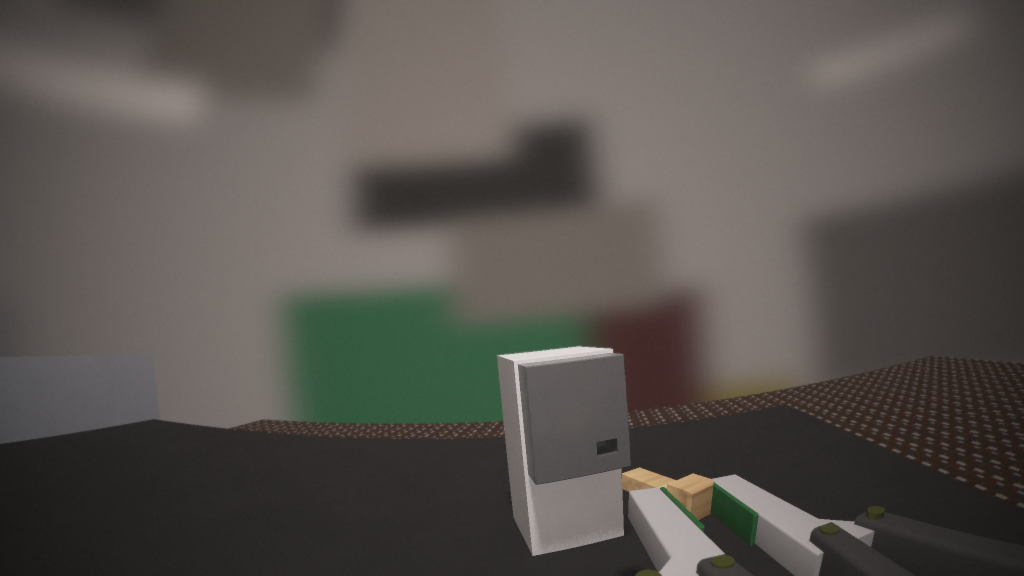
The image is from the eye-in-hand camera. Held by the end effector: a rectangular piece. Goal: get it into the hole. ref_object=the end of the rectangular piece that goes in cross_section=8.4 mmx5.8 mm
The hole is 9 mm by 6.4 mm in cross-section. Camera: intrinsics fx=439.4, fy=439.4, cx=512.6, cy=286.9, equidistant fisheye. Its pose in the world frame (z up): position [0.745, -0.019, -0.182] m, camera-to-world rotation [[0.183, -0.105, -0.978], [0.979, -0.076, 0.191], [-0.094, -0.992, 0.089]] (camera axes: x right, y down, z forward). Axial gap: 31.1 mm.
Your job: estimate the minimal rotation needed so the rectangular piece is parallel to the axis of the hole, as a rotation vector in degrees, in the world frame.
[0, -4, -17]

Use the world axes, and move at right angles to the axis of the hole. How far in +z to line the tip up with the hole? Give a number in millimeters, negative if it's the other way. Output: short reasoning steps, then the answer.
Move right ≈ 4.1 mm, along [0.00, 1.00, -0.10]
Move down in the image ≈ -2.9 mm, along [0.00, -0.10, -1.00]
z: 4.1 × -0.1 + -2.9 × -1.0 = 2.5 mm
So: 2.5

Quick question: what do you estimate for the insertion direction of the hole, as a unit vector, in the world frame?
[-1.00, 0.00, 0.00]

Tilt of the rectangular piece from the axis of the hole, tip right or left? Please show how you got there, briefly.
Tip at [631, 478]
30 mm back along its center line: [700, 504]
If it were straight, that would be at [676, 508]
The difference has a component of 27.3 px right
At about 3.02 px/mm, that's 27.3 / 3.02 = 9.0 mm
Its back end leans asin(9.0 / 30) = 17° that way, so its tip points left
So: left

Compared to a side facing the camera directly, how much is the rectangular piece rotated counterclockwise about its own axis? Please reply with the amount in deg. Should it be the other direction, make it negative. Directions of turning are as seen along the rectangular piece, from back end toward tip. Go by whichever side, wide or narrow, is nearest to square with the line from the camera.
30

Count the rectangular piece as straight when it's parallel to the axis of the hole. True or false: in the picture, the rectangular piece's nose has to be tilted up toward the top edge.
False

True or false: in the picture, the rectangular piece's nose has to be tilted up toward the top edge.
False

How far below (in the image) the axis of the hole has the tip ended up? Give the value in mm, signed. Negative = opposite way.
2.9

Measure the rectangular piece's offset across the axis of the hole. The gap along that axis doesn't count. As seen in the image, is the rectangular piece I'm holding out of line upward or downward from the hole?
downward
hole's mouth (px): [607, 447]
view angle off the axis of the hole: 27°
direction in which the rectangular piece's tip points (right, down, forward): [-0.47, 0.06, 0.88]
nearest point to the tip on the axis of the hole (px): [642, 468]
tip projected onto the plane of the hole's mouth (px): [597, 455]
